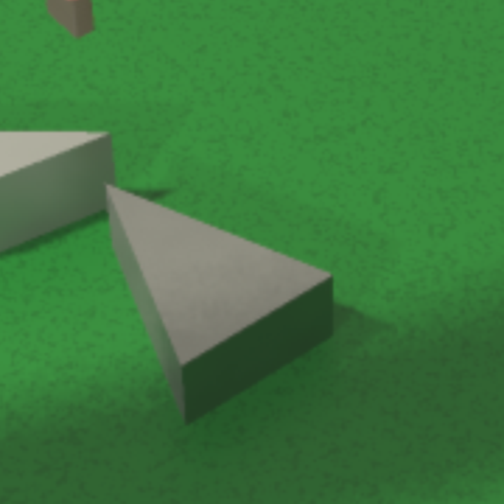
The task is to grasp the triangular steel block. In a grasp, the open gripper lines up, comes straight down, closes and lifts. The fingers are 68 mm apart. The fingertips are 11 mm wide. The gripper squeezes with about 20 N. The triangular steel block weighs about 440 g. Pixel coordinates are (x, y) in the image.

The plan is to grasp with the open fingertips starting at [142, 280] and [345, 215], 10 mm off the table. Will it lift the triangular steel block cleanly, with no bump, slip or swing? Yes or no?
No
